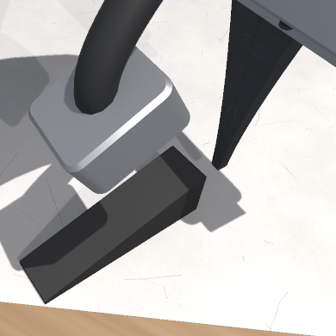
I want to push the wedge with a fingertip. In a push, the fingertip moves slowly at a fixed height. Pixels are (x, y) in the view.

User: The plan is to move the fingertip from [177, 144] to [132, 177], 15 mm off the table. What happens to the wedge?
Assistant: It slides along with almost no turn.
